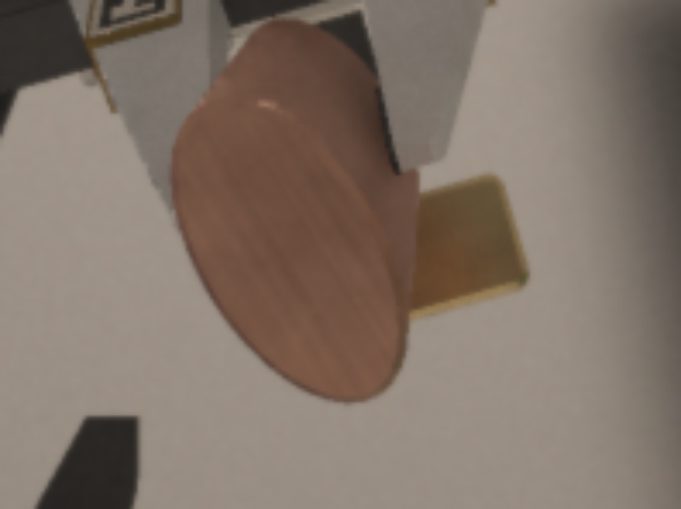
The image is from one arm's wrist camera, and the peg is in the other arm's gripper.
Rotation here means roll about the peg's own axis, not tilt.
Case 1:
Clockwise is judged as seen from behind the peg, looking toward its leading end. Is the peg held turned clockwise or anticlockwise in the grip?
clockwise
